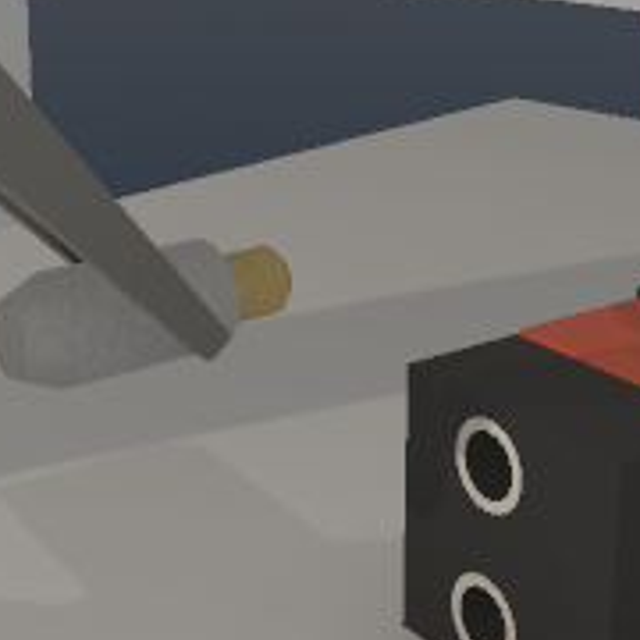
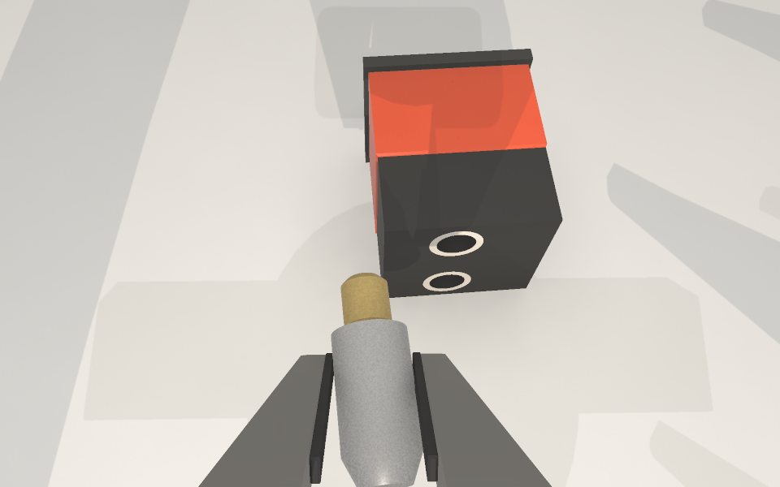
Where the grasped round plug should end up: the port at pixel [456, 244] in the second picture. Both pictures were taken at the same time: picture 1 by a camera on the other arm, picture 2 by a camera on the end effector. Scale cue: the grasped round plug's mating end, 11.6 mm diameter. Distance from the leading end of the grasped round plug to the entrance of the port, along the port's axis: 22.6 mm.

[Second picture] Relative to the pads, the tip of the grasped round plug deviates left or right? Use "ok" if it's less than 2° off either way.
Left
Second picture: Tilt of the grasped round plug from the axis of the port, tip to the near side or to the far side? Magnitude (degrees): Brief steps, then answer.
If it were straight, the grasped round plug would be seen about 66° from end-on
It's seen about 66° from end-on
Its back end leans 66 - 66 = 0°
=> 0°
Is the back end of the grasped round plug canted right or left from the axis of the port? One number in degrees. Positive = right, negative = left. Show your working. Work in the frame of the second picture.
Tip at x=363, y=279
30 mm back along its center line: x=376, y=399
If it were straight, that would be at x=372, y=400
The difference has a component of 4.5 px right
At about 4.39 px/mm, that's 4.5 / 4.39 = 1.0 mm
Its back end leans asin(1.0 / 30) = 2° that way, so its tip points left
=> 2
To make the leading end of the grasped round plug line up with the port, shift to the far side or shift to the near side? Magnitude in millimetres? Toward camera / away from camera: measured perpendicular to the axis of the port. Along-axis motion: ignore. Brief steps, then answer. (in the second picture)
The second picture: tip at x=363, y=279, port at x=456, y=244
The first picture: tip at x=277, y=277, port at x=488, y=465
Let g be the gap along the axis, d the offset away from the second picture's camera, and s the offset to the right in the second picture
s ≈ -26.4 mm
In the second picture it looks 5.4 mm out along the axis: 0.9 g + 0.43 d + 0.03 s = 5.4
In the first picture it looks -40.8 mm across the axis (down is positive): 0.9 d + 0.44 s = -40.8
Solving: g = 22.4 mm, d = -32.4 mm
=> Far side, 32.4 mm
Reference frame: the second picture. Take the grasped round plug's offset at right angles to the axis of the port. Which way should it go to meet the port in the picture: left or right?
Right
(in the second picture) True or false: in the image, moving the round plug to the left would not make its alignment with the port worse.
False
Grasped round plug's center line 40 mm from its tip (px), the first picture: x=62, y=327
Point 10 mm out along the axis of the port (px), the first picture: x=442, y=481
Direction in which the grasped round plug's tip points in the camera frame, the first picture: [0.74, -0.15, 0.65]
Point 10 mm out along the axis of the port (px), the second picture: x=460, y=273
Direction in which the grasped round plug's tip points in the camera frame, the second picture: [-0.12, -0.89, 0.45]
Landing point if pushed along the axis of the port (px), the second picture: x=357, y=201
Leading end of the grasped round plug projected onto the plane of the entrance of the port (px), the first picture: x=383, y=254
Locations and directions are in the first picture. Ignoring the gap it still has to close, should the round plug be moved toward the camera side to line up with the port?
Yes
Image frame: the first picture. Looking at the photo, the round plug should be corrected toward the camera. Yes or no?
Yes
